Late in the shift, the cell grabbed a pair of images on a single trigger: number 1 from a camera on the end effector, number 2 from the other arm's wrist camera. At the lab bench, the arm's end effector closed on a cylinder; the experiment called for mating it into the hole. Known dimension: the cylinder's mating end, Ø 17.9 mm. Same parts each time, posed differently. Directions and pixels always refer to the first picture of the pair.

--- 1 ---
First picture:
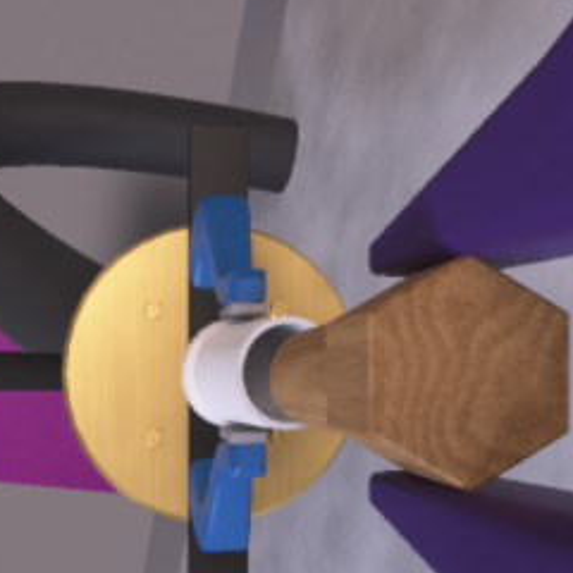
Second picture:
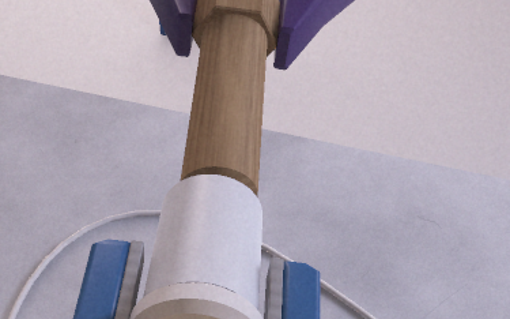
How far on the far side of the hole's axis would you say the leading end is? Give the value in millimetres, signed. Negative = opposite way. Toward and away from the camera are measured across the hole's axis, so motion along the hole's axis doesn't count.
2.2
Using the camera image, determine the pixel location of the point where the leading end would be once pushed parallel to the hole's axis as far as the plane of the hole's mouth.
(300,377)
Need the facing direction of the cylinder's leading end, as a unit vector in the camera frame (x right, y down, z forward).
[-0.12, 0.01, 0.99]
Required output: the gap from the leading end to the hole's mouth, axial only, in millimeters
7.5 mm

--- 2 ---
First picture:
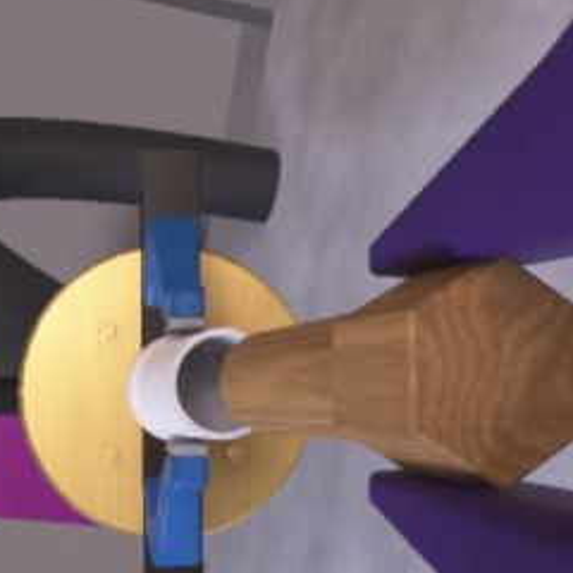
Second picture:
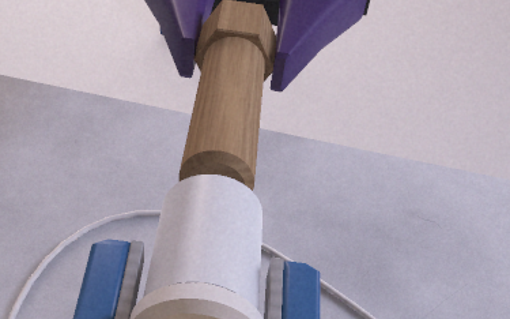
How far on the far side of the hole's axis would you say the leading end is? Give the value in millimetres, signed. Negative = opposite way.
3.5
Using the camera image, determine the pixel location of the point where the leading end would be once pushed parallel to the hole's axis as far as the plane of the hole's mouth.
(240,383)
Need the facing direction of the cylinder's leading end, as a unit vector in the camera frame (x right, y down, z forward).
[-0.29, 0.02, 0.96]
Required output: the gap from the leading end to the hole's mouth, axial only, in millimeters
13.7 mm

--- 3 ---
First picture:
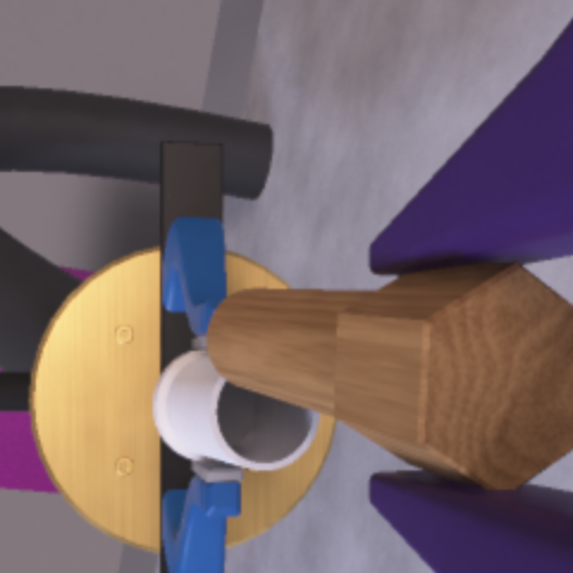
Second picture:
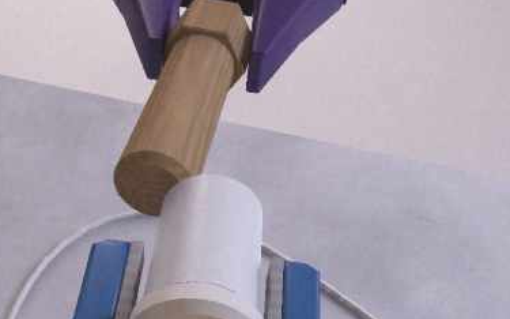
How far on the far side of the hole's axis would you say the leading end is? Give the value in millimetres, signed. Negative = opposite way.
-3.5
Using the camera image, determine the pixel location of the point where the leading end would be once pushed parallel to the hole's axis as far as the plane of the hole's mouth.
(248,338)
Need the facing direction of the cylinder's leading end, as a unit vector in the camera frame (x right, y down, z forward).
[-0.34, -0.10, 0.94]
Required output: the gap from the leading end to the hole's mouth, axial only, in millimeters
1.1 mm
